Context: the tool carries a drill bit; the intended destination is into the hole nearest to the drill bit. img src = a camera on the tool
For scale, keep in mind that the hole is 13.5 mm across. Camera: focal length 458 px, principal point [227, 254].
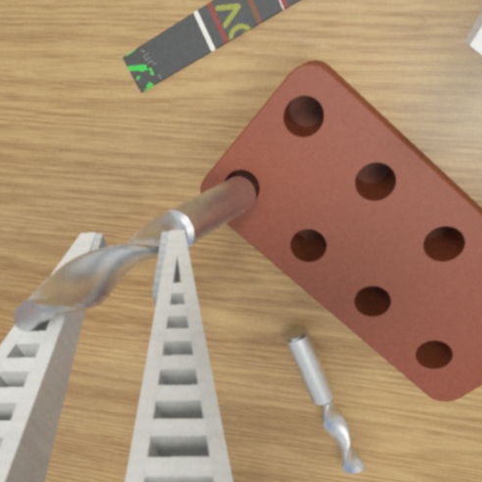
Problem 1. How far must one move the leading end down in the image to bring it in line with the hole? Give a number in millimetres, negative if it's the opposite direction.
-0.2
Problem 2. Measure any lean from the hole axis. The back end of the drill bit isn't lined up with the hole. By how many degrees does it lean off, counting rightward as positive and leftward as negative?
-18°
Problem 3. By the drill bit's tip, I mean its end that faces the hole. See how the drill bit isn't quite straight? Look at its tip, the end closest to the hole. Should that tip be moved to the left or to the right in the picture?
Left
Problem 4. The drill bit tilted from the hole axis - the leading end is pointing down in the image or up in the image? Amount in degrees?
up, 1 degree
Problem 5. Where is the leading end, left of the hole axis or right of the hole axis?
right
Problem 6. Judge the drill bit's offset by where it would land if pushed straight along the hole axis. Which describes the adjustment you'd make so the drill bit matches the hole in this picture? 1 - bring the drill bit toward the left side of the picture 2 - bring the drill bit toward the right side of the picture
1
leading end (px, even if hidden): [241, 192]
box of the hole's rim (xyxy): [223, 169, 259, 205]
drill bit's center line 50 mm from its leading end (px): [153, 243]
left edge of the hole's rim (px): [223, 186]
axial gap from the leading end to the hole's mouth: 5.0 mm
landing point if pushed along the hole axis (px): [244, 188]
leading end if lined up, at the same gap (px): [238, 191]
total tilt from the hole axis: 18 degrees
